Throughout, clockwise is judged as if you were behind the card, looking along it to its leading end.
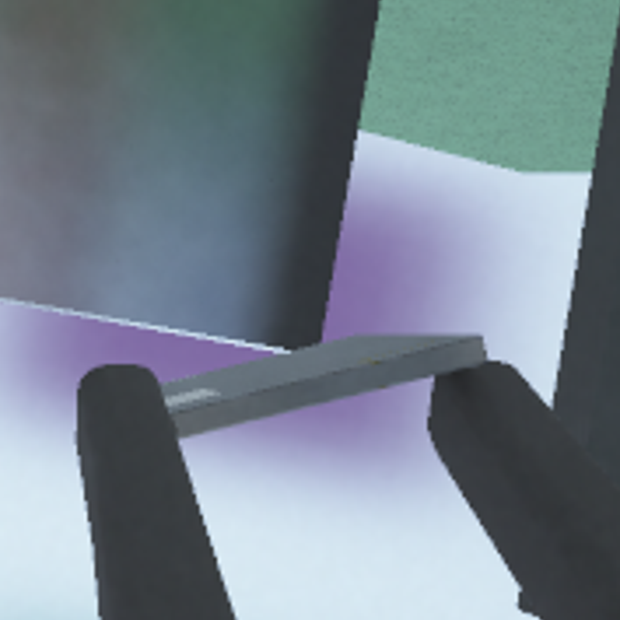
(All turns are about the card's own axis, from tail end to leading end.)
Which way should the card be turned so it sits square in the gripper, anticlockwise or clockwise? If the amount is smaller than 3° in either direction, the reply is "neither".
Clockwise
